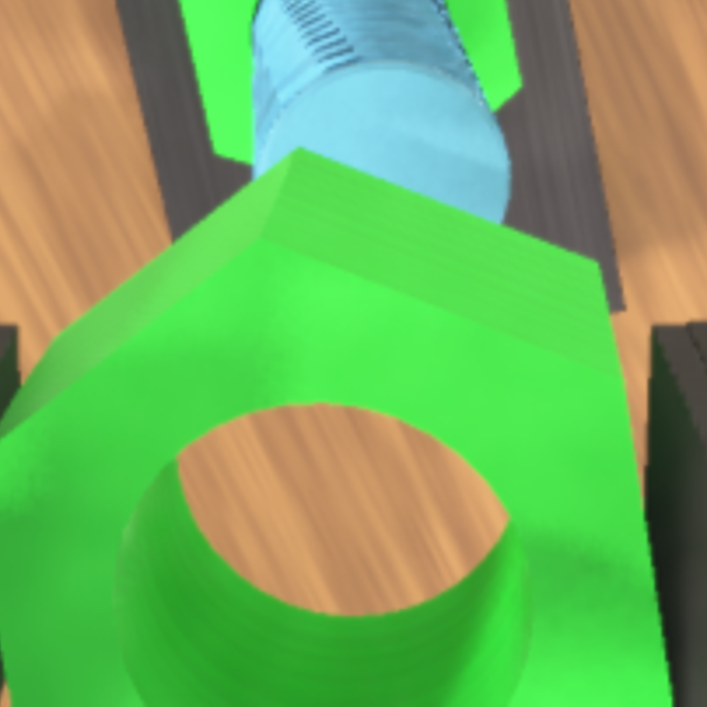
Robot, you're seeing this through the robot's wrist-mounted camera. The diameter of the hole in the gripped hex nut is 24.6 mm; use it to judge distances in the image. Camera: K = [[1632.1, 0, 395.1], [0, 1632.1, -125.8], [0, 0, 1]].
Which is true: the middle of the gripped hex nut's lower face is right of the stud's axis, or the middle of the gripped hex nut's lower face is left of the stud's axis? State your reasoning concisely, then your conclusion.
Leading end at (349, 449), stud at (384, 185)
Gap along the axis ≈ 33.6 mm
Pushed straight on, it lands at (328, 260)
Its miss has a component of 68.2 px left
Scale that way ≈ 11.07 px/mm
Offset = 68.2 / 11.07 = 6.2 mm
=> left

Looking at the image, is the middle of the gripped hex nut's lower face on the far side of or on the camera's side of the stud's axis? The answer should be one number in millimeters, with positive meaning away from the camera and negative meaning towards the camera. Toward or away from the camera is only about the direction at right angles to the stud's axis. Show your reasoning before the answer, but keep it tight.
Leading end at (349, 449), stud at (384, 185)
Gap along the axis ≈ 33.6 mm
Pushed straight on, it lands at (328, 260)
Its miss has a component of 64.2 px away from the camera
Scale that way ≈ 10.48 px/mm
Offset = 64.2 / 10.48 = 6.1 mm
=> 6.1

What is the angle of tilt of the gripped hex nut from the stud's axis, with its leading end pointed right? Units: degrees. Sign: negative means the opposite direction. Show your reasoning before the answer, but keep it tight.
Leading end at (349, 449)
20 mm back along its center line: (322, 603)
If it were straight, that would be at (368, 624)
The difference has a component of 42.2 px left
At about 17.21 px/mm, that's 42.2 / 17.21 = 2.5 mm
Its back end leans asin(2.5 / 20) = 7° that way, so its leading end points right
=> 7

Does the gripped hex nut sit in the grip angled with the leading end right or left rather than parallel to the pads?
right

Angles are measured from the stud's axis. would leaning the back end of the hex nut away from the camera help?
yes

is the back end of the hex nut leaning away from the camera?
no
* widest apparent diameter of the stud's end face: 241 px
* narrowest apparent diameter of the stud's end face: 227 px
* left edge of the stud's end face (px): (265, 206)
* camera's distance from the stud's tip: 15.0 cm
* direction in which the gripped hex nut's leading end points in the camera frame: [0.05, -0.10, 0.99]
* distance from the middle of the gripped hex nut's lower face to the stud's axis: 8.7 mm
